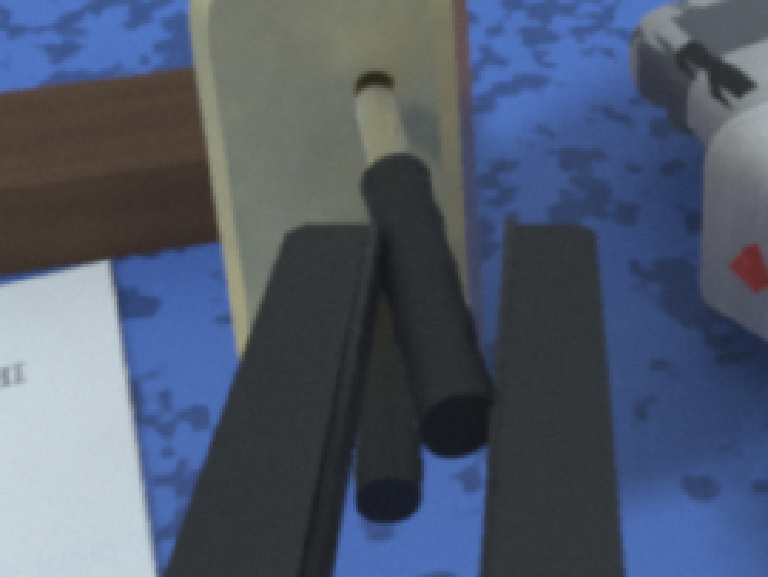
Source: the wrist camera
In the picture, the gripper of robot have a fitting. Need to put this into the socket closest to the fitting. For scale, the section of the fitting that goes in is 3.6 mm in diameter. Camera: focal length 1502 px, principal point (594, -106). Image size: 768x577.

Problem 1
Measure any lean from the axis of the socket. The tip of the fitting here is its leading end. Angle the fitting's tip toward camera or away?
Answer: toward

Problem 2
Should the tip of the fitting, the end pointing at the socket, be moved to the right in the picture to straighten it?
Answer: Yes

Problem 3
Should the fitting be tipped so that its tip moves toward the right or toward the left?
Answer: Its tip should move toward the right.
